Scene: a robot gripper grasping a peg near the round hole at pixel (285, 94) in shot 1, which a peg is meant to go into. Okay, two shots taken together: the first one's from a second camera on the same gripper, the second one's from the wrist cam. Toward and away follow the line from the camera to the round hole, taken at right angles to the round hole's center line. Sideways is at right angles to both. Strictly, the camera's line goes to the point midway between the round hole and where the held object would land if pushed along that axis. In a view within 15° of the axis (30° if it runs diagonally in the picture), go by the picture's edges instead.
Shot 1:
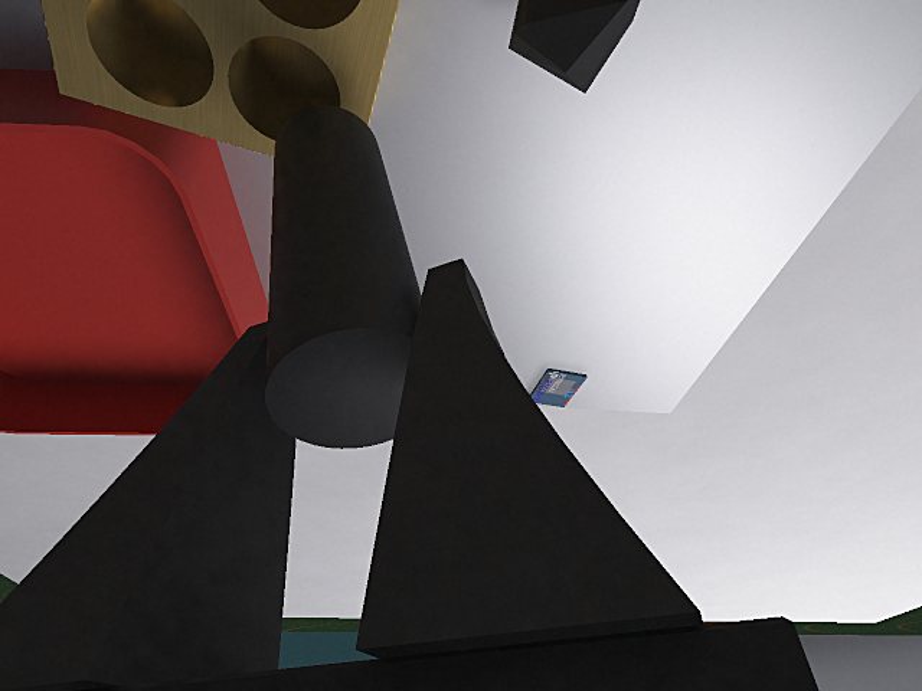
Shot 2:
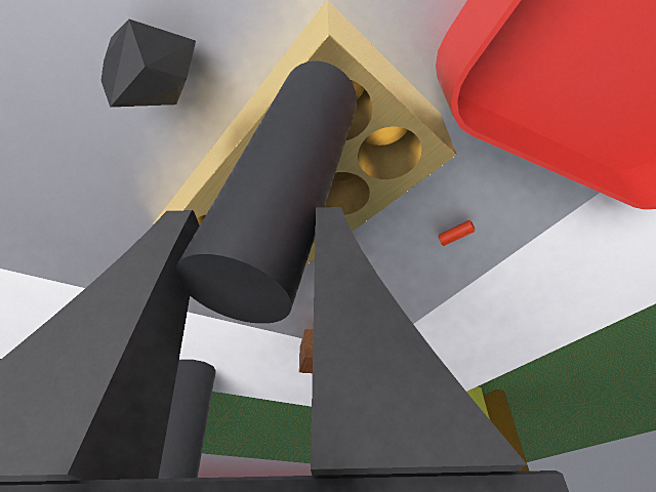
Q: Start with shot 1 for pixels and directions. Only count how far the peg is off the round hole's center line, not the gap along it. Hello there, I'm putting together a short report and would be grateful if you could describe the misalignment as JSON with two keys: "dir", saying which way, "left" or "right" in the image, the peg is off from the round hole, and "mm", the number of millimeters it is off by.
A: {"dir": "right", "mm": 15.3}

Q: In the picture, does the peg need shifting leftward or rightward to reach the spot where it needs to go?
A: It needs shifting leftward.

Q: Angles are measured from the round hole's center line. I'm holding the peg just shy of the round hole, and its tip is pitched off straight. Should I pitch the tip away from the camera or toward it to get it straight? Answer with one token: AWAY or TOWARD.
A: TOWARD

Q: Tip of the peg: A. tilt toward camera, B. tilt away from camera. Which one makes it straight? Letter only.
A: A

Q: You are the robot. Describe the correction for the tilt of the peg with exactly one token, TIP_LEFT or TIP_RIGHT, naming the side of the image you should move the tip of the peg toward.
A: TIP_RIGHT

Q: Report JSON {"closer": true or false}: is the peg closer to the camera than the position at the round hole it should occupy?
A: {"closer": false}

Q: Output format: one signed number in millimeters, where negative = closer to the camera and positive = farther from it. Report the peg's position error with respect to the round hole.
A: 3.6
